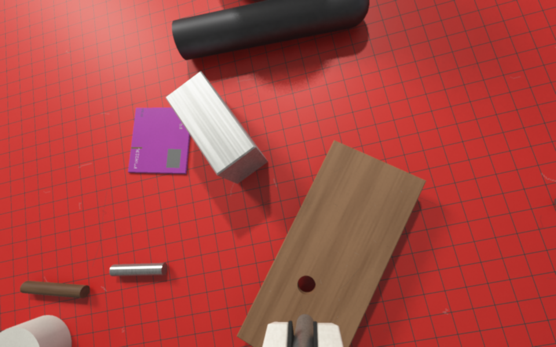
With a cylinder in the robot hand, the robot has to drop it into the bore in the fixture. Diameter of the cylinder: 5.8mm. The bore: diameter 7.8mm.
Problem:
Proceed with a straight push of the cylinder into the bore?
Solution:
No. Shift the cylinder 1.0 mm left and 6.0 mm to the near side. Then guide it straight in.
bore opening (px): (306, 285)
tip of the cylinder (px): (305, 323)
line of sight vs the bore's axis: 14°
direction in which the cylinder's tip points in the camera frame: [0.14, 0.14, 0.98]

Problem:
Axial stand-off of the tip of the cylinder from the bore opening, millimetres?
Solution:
Hard to tell from nearly end-on: probably 14 to 27 mm. A look from the side would help.
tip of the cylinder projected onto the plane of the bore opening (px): (307, 300)
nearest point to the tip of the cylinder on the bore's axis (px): (304, 303)
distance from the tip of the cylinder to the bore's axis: 6.1 mm
